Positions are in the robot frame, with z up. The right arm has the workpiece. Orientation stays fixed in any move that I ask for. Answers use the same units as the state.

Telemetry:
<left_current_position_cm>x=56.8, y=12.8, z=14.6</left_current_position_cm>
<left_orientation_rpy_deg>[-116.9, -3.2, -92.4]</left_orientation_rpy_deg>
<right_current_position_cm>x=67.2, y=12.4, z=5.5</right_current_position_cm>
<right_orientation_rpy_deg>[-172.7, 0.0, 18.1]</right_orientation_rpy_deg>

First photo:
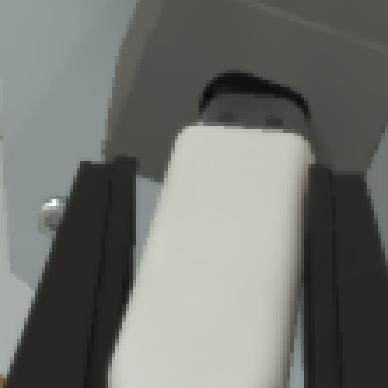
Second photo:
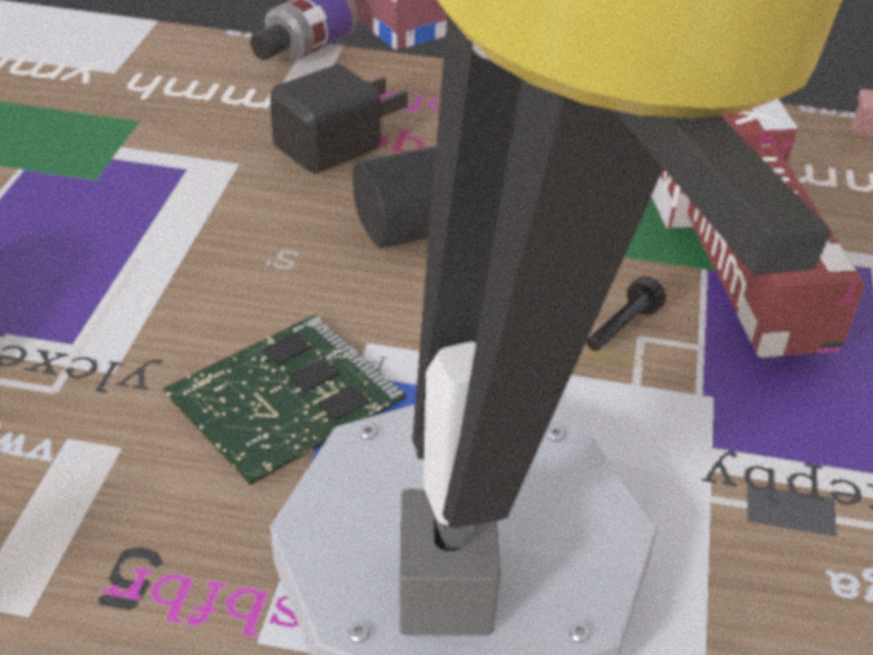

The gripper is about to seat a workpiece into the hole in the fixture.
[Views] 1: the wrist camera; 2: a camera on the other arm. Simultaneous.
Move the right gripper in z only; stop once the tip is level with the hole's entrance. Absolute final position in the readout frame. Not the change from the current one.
x=67.2, y=12.4, z=5.4

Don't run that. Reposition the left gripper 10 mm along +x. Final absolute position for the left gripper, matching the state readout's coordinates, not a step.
x=57.8, y=12.8, z=14.6
